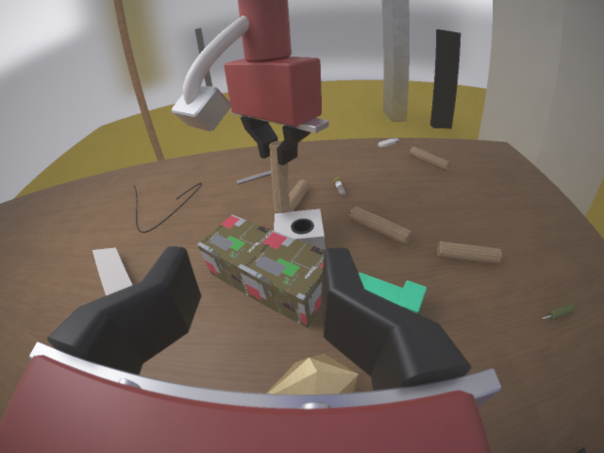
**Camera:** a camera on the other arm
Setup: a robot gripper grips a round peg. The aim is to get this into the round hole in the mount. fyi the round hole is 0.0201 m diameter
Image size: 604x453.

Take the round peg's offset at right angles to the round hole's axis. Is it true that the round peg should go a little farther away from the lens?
No

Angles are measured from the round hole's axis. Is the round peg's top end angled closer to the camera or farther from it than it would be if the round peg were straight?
It's angled farther from the camera.

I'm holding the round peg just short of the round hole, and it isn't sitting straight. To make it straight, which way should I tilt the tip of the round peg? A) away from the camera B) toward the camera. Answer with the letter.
A

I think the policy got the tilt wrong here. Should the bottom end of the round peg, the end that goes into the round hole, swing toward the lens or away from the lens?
away

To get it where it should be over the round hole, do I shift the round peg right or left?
right

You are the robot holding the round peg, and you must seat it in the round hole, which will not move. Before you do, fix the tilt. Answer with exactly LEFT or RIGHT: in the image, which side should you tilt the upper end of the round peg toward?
LEFT

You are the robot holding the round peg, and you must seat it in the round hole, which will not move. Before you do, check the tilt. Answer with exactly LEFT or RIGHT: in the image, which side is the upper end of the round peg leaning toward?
RIGHT
